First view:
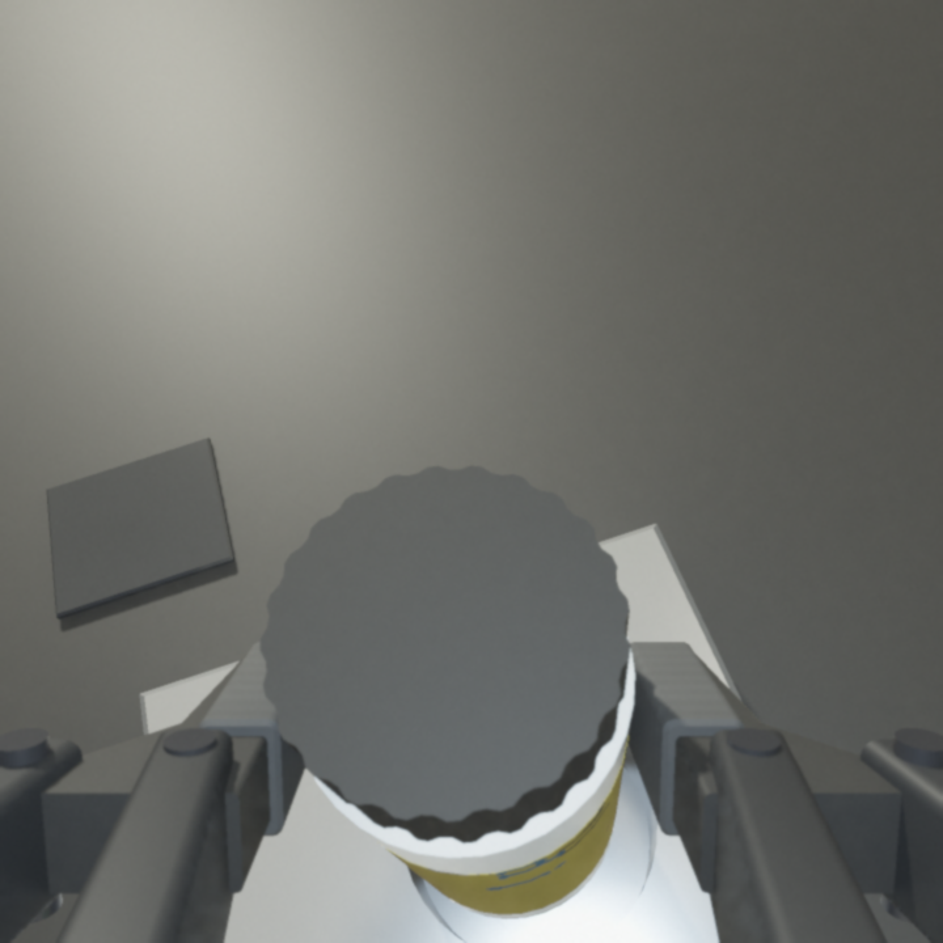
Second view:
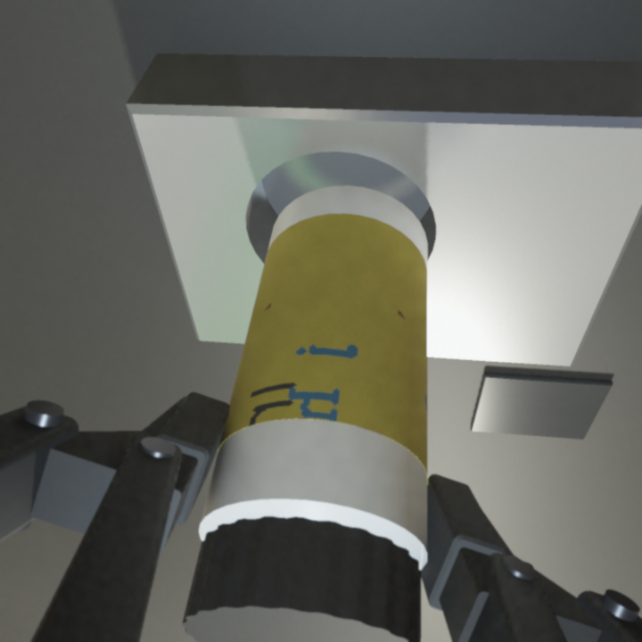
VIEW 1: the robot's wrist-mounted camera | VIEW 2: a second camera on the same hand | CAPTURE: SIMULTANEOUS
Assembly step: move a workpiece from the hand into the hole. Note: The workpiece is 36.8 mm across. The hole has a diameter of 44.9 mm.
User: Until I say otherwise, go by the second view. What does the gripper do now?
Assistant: It's lined up and straight, so push it straight in.

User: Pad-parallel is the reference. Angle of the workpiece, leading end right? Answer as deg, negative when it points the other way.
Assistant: -6

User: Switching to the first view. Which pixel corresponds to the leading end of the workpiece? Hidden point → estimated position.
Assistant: [509, 804]

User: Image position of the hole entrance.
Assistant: [527, 816]

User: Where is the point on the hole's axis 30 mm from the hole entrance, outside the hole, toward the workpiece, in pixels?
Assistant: [517, 778]

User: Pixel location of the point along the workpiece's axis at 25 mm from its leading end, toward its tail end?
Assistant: [497, 773]

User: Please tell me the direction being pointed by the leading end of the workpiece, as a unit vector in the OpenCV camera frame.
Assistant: [0.11, 0.51, 0.85]

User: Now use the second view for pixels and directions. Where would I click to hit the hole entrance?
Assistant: [339, 233]

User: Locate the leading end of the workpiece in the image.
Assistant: [349, 243]

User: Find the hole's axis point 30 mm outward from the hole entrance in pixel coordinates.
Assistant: [325, 330]

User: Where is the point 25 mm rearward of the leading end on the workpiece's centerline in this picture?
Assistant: [339, 323]

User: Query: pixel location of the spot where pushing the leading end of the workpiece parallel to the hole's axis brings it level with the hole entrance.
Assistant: [349, 242]

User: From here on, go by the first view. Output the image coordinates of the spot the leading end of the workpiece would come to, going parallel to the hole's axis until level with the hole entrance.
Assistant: [509, 804]
